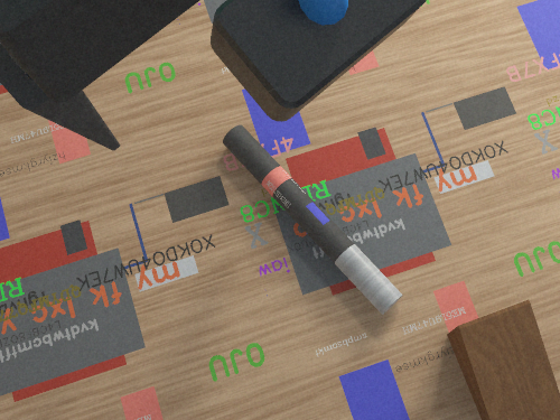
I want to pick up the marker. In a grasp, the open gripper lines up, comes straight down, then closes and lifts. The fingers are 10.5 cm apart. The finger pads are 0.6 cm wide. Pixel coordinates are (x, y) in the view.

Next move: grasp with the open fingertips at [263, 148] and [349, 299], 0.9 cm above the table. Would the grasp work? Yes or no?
No
